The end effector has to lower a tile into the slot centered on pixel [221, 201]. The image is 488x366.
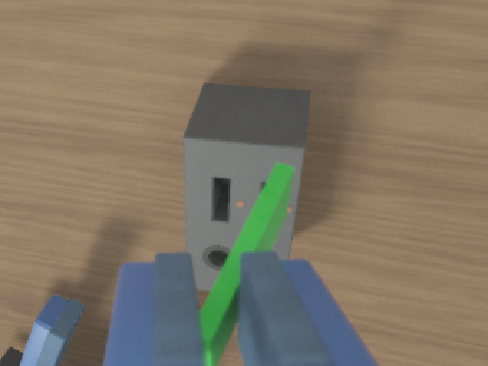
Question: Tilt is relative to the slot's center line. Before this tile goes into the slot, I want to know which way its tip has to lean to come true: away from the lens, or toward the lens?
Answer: Away from the lens
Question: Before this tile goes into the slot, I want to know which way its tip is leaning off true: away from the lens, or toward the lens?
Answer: Toward the lens
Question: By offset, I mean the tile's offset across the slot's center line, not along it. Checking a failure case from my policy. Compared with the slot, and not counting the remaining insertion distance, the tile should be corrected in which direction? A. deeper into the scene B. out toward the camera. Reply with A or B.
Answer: A
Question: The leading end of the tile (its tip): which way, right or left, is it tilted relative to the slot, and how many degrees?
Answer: Right, 12°
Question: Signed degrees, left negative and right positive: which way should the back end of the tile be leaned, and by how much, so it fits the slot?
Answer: +12°
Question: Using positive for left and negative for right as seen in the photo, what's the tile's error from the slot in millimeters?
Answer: -14.5 mm
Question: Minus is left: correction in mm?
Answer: -14.5 mm
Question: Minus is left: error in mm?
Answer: 14.5 mm
